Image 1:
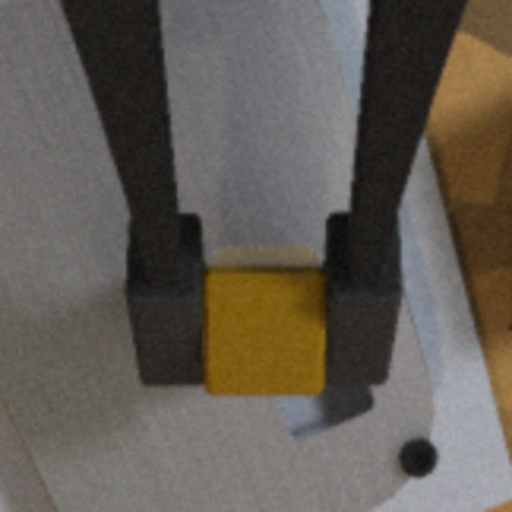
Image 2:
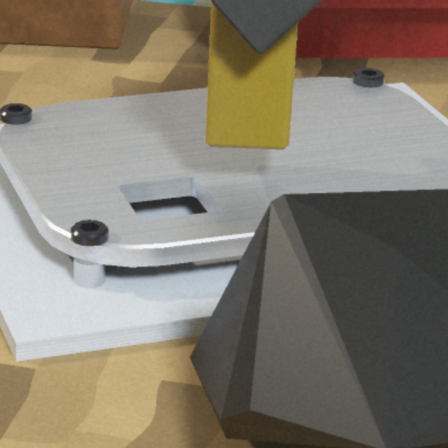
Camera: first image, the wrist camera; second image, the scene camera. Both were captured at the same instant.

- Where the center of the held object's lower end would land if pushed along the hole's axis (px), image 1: x=257, y=295
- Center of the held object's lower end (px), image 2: x=247, y=138
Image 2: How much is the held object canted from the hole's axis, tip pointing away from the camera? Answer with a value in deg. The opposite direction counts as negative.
-8
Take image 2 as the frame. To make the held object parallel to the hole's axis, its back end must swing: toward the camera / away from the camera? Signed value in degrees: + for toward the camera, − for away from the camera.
8
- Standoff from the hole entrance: 0.7 cm
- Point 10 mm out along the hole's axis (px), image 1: x=332, y=394
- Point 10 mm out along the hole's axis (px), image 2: x=170, y=141
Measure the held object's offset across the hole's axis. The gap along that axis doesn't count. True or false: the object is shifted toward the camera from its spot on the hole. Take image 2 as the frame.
False
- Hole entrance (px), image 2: x=168, y=197
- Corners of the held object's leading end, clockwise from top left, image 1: x=218, y=251, x=309, y=250, x=307, y=347, x=220, y=347
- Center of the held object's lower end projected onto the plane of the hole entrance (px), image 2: x=244, y=176
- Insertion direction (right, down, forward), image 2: [-0.01, 0.84, 0.55]
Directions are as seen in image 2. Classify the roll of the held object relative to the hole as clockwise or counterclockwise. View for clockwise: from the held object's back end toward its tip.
Clockwise
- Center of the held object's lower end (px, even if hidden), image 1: x=263, y=300
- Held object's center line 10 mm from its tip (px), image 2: x=250, y=78
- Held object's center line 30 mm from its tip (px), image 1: x=263, y=329
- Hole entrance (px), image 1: x=319, y=382
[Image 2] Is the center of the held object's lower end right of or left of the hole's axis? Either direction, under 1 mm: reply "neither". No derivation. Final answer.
Right
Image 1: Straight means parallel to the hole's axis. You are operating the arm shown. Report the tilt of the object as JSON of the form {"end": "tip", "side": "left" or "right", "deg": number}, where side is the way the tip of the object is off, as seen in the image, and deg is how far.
{"end": "tip", "side": "right", "deg": 8}
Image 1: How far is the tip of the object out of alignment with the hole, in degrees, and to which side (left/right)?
8 degrees, right
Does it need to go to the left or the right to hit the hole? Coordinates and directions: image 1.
right
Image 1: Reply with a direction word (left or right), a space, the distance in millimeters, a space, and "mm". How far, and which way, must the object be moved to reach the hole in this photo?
right 10 mm
